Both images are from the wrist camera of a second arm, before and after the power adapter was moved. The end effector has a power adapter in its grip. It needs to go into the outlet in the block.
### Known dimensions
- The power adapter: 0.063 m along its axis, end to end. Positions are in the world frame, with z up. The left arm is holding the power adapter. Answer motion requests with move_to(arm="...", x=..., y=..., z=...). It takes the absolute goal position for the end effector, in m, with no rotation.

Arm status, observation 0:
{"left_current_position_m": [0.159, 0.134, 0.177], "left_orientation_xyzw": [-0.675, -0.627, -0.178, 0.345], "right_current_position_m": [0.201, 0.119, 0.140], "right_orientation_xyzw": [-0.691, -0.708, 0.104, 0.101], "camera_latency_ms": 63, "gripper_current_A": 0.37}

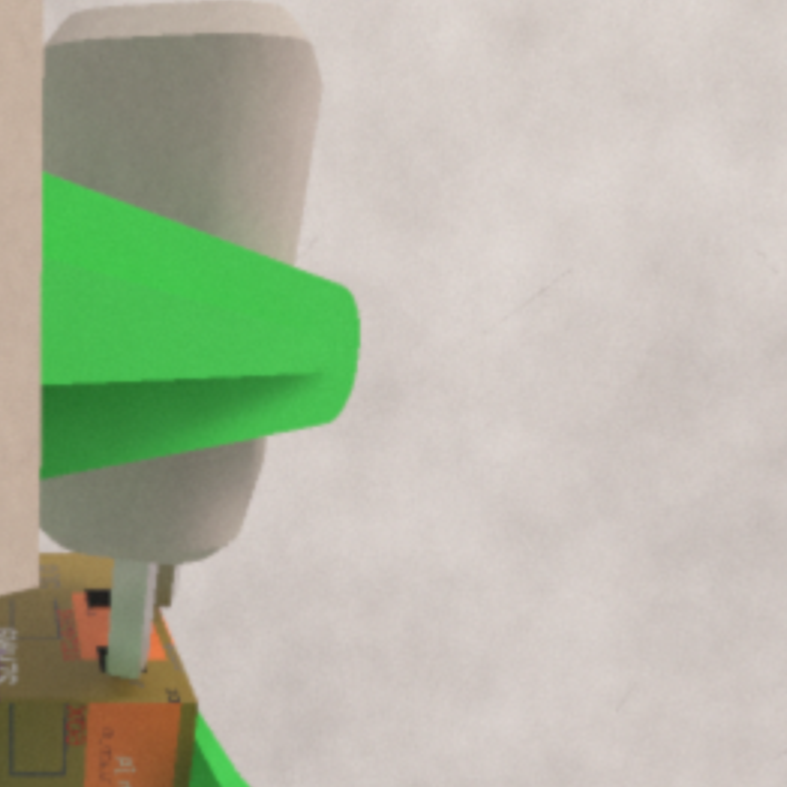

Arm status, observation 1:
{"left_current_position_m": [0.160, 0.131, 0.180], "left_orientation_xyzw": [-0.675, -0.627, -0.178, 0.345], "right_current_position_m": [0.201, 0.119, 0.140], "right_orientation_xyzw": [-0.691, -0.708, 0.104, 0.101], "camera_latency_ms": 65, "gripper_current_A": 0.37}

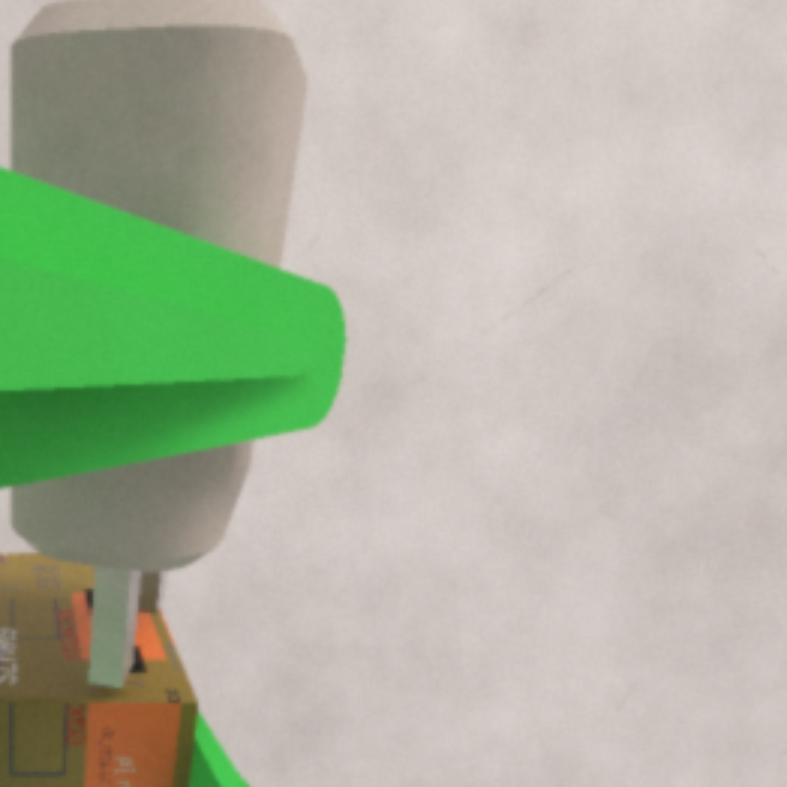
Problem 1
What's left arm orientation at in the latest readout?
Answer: [-0.675, -0.627, -0.178, 0.345]
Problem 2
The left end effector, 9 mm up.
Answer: move_to(arm="left", x=0.160, y=0.131, z=0.189)
